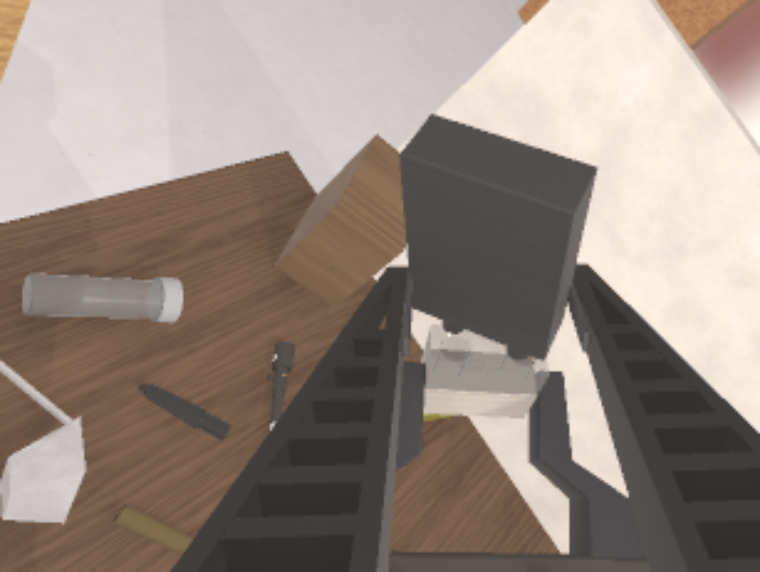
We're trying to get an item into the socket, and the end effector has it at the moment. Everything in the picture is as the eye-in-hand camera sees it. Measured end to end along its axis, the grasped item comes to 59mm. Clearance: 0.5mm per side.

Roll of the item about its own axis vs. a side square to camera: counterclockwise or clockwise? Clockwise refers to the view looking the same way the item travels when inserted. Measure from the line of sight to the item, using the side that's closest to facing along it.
Clockwise
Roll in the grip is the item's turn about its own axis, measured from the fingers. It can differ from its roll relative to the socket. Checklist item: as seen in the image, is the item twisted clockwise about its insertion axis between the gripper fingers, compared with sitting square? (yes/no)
Yes
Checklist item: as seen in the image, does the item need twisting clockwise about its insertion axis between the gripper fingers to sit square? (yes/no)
No
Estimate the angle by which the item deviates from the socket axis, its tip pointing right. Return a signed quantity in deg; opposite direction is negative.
10
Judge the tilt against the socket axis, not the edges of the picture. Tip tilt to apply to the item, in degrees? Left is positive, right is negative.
+10°
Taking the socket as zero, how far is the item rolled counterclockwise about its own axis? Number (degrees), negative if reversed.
-27
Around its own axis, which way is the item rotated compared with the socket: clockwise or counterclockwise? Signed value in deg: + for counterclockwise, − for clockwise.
-27
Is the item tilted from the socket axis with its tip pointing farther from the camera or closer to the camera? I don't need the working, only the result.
Farther
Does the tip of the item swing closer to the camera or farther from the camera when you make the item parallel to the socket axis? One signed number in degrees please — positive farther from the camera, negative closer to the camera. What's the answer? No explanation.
-4
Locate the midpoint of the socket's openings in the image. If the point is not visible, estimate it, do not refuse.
(490, 349)
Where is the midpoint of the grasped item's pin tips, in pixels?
(486, 337)
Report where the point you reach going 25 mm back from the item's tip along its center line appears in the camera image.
(490, 275)
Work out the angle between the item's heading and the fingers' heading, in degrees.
67
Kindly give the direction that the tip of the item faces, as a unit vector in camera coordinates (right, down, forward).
[-0.03, 0.63, 0.78]
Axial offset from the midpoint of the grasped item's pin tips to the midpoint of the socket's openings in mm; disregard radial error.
2.0 mm
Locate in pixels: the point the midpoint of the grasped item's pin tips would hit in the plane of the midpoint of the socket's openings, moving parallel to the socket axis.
(484, 341)
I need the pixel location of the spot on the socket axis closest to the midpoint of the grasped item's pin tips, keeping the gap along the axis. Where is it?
(491, 345)
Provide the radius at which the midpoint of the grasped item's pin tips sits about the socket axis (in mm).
2.6
